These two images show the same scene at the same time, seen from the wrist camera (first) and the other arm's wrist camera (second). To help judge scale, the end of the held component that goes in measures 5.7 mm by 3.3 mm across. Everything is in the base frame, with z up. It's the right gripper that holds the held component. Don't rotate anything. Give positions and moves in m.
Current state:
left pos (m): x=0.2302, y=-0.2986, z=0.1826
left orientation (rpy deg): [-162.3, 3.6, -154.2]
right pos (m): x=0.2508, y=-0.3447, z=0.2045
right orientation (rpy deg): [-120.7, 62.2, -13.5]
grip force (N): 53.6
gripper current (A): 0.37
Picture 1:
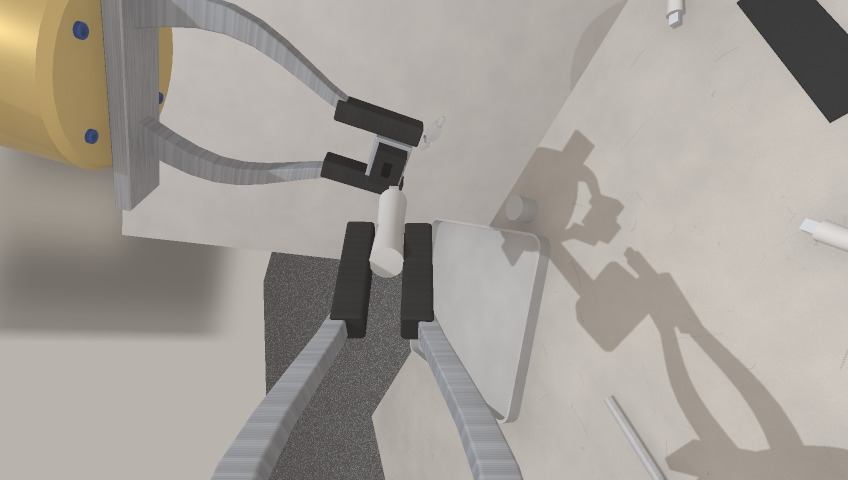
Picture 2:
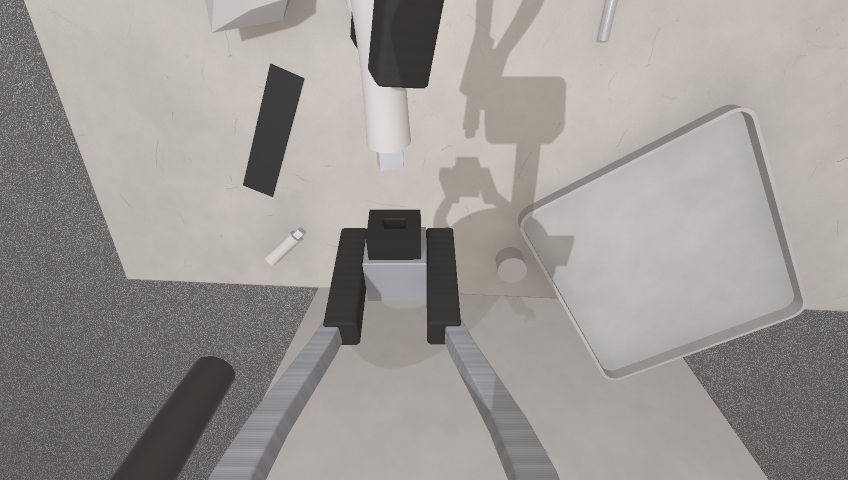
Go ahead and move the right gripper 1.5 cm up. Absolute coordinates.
x=0.2508, y=-0.3447, z=0.2195
